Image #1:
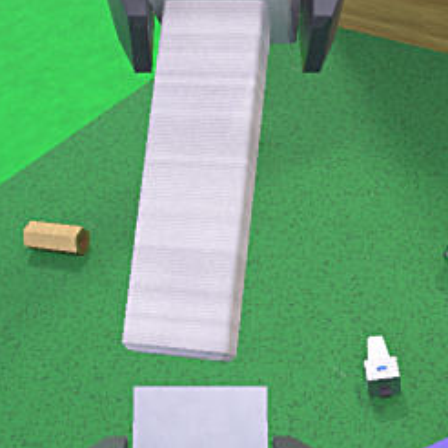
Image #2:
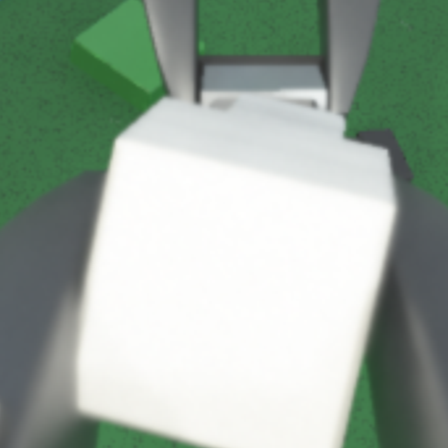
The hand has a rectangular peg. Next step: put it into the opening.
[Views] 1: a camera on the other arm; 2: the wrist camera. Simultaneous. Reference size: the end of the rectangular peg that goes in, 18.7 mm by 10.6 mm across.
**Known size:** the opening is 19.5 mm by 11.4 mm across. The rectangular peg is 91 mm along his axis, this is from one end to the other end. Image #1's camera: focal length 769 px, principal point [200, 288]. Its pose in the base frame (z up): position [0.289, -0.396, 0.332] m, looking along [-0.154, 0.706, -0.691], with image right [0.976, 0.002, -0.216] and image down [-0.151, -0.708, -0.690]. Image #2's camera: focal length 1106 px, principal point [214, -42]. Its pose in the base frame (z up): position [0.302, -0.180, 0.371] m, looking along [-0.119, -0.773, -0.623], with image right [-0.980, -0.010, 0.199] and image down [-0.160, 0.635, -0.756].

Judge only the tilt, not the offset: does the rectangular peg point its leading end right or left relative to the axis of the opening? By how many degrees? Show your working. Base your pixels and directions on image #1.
Leading end at [179, 355]
50 mm back along its center line: [210, 82]
If it were straight, that would be at [180, 93]
The difference has a component of 29.5 px right
At about 5.35 px/mm, that's 29.5 / 5.35 = 5.5 mm
Its tail end leans asin(5.5 / 50) = 6° that way, so its leading end points left
Final answer: 6 degrees left
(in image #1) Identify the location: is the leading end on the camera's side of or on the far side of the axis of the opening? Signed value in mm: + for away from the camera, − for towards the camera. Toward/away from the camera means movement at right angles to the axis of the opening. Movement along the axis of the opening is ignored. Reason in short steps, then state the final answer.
Image #1: leading end at [179, 355], opening at [200, 391]
Image #2: leading end at [286, 132], opening at [264, 129]
Let g be the gap along the axis, d the offset away from image #1's camera, and s the offset to the right in image #1
s ≈ -3.7 mm
In image #1 it looks 6.1 mm out along the axis: 0.99 g - 0.1 d = 6.1
In image #2 it looks 0.9 mm out along the axis: 0.29 g + 0.96 d - 0.08 s = 0.9
Solving: g = 6.0 mm, d = -1.2 mm
Final answer: -1.2
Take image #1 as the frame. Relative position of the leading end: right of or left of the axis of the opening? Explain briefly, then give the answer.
Leading end at [179, 355], opening at [200, 391]
Gap along the axis ≈ 6.0 mm
Pushed straight in, it lands at [179, 390]
Its miss has a component of 21.2 px left
Scale that way ≈ 5.74 px/mm
Offset = 21.2 / 5.74 = 3.7 mm
Final answer: Left
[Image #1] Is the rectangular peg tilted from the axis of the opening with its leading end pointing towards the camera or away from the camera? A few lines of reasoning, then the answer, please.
Leading end at [179, 355]
50 mm back along its center line: [210, 82]
If it were straight, that would be at [180, 93]
The difference has a component of 14.5 px towards the camera
At about 2.6 px/mm, that's 14.5 / 2.6 = 5.6 mm
Its tail end leans asin(5.6 / 50) = 6° that way, so its leading end points away from the camera
Final answer: Away
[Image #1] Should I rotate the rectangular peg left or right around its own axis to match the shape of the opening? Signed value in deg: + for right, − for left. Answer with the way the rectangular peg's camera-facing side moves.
12
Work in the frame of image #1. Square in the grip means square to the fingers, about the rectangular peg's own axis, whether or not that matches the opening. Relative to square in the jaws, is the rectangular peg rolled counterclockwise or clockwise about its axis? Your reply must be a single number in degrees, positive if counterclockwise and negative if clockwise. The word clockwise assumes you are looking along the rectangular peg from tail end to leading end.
-13
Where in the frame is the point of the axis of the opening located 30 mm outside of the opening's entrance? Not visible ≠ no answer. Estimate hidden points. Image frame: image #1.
[200, 227]
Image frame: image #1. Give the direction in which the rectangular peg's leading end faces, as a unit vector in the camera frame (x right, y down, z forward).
[-0.11, 0.99, -0.12]
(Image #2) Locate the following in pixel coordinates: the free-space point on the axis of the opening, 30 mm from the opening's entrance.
[269, 186]
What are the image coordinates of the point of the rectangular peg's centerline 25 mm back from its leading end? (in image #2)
[275, 162]
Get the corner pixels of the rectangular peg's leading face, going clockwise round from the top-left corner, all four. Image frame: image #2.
[245, 97], [338, 119], [328, 166], [235, 144]
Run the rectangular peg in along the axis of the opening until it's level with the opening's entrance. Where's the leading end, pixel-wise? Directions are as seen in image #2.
[284, 122]
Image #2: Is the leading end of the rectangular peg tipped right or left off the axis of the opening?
Right
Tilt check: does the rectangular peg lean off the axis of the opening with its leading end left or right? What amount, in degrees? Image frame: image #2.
6 degrees right
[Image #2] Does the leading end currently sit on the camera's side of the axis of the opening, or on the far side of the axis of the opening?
Camera's side
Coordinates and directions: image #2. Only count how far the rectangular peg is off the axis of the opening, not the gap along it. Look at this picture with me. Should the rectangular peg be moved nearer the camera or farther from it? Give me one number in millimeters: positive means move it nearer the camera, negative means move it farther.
-0.8 mm
